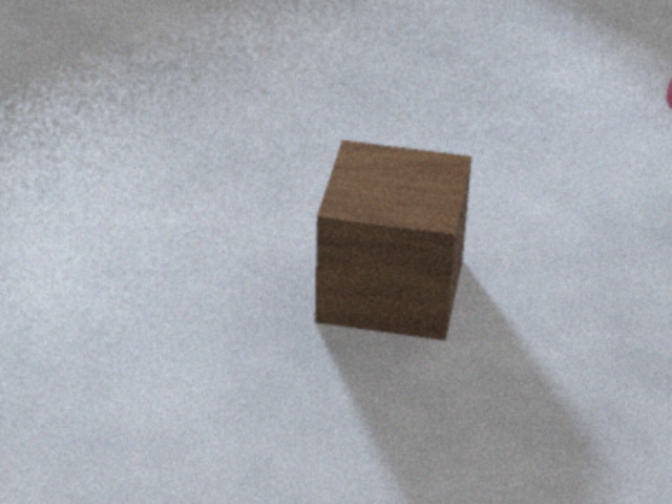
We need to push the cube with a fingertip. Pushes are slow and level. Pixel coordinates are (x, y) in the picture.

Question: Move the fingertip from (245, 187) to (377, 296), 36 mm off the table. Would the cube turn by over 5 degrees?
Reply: Yes

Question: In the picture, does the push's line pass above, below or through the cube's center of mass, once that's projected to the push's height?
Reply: Below it

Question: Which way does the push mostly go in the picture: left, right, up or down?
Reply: right
